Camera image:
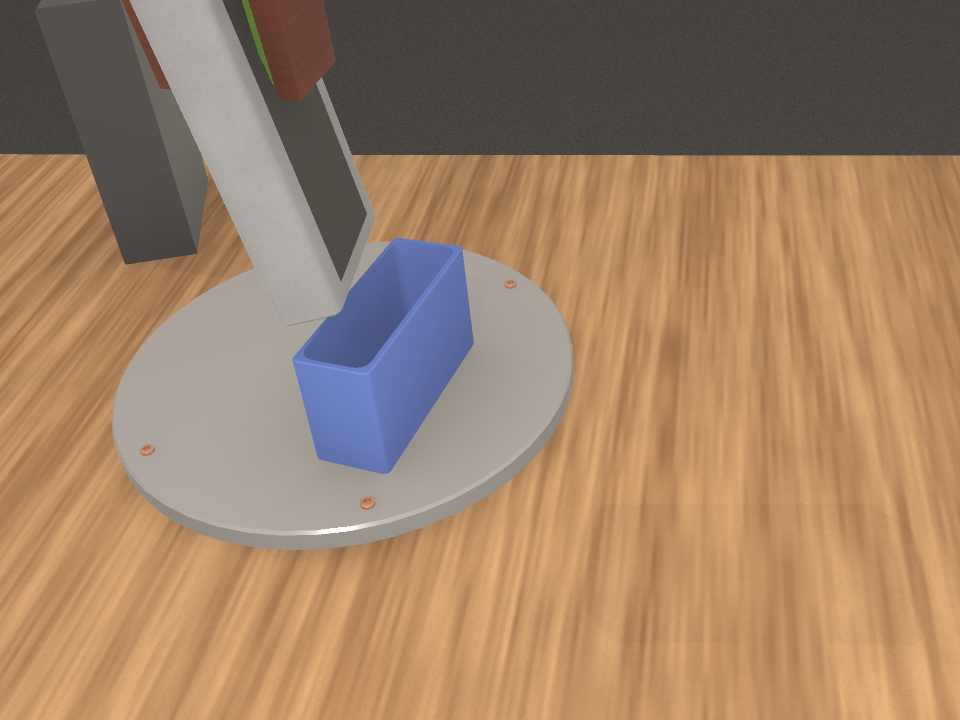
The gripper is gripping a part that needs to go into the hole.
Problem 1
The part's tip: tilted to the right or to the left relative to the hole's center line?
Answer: Right
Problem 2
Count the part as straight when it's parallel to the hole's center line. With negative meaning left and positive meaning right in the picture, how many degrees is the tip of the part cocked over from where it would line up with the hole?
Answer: 10°
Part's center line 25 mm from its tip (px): [298, 188]
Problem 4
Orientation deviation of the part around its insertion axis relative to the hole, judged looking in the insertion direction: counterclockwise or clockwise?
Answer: counterclockwise
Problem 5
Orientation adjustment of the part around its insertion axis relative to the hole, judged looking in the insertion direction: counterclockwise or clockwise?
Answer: clockwise
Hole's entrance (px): [382, 299]
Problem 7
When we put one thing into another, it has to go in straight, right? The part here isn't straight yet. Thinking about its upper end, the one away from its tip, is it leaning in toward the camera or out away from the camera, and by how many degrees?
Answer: Out away from the camera, 7 degrees.
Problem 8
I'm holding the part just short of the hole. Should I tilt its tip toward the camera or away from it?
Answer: Away from the camera.
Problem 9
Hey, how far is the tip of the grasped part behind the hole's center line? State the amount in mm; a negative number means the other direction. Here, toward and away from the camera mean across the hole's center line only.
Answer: 8.4
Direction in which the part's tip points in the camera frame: [0.29, 0.81, 0.52]
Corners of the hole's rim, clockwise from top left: [396, 239], [456, 248], [364, 369], [298, 357]
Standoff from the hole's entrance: 7.8 mm
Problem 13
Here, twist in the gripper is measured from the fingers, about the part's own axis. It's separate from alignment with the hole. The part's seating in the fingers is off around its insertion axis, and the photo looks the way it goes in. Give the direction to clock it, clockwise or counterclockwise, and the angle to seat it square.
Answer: clockwise, 18°
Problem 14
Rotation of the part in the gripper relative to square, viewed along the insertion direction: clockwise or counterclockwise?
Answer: Counterclockwise
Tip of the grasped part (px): [332, 268]
